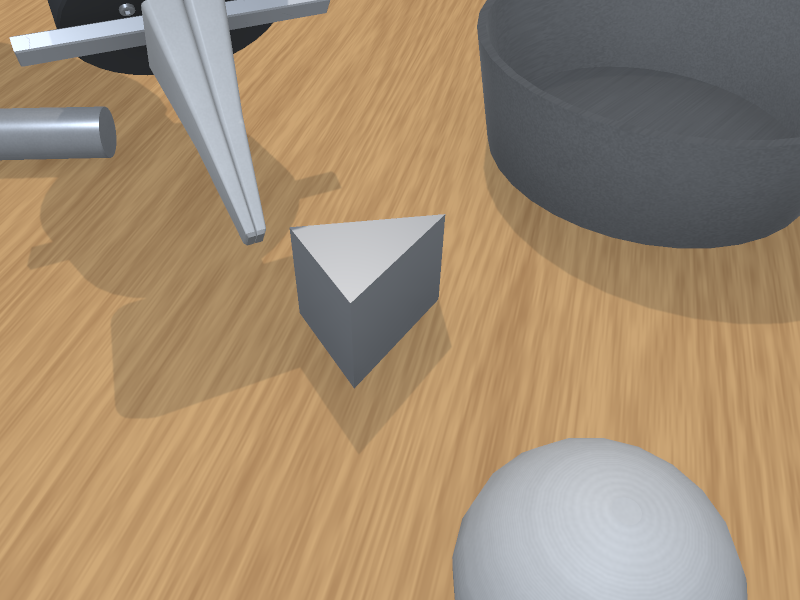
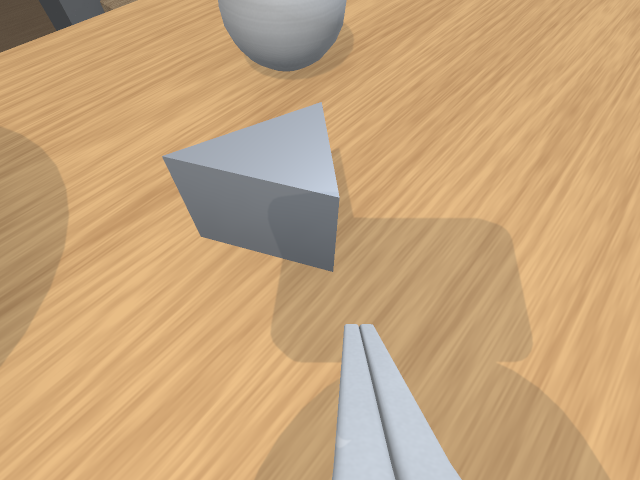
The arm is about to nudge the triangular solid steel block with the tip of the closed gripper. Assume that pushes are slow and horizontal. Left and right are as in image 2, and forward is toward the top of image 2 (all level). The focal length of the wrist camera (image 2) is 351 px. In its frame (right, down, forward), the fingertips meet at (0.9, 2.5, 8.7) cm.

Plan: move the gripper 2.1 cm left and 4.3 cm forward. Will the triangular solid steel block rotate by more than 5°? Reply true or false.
true

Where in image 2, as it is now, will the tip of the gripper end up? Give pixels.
(282, 206)
